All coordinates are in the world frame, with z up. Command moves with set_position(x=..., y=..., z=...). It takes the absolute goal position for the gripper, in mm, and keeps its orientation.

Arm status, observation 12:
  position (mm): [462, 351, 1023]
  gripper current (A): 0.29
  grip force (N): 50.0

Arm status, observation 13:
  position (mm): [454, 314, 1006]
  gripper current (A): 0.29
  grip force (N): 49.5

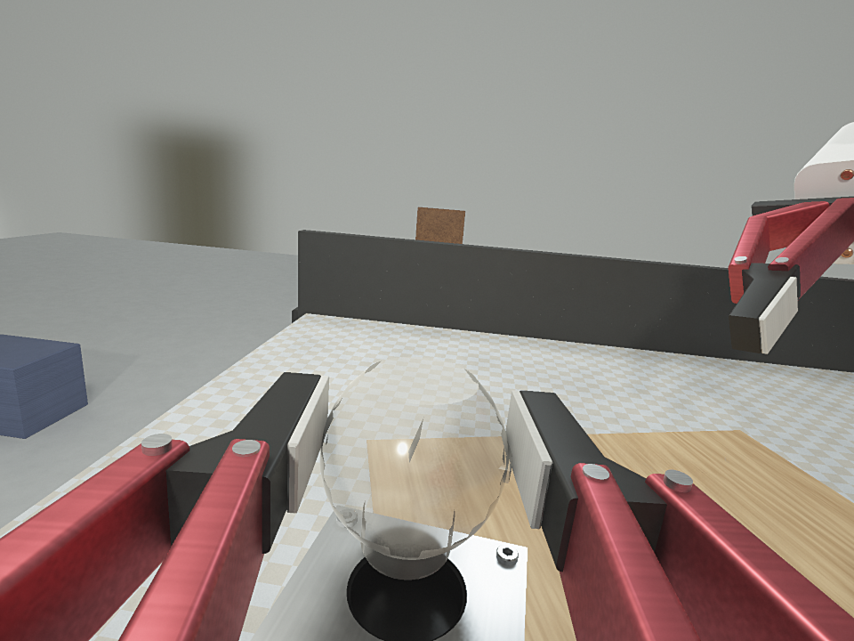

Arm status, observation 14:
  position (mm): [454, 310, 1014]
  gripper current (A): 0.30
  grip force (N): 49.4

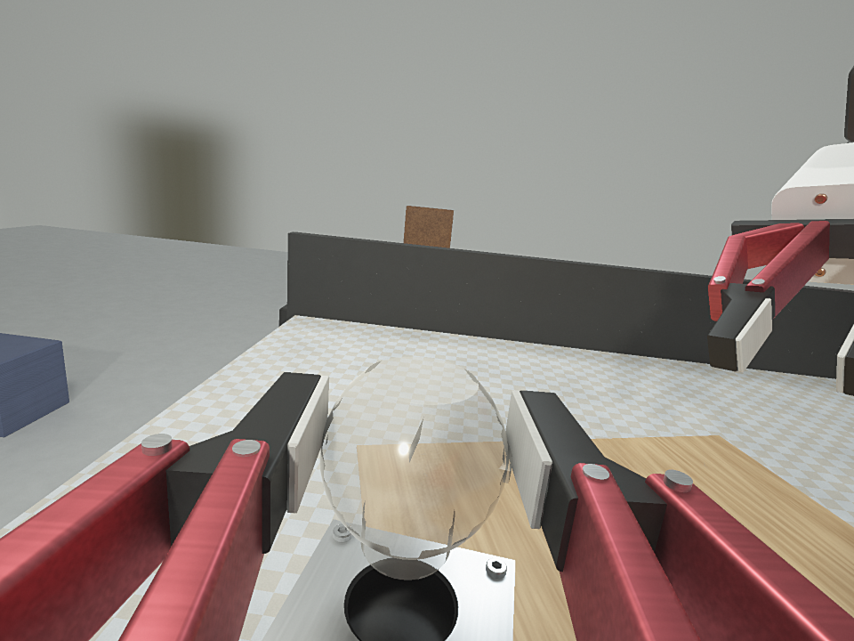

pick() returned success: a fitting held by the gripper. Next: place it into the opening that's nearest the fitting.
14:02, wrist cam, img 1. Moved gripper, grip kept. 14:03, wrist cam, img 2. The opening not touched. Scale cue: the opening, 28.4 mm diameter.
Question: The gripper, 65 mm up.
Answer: set_position(x=454, y=310, z=1079)
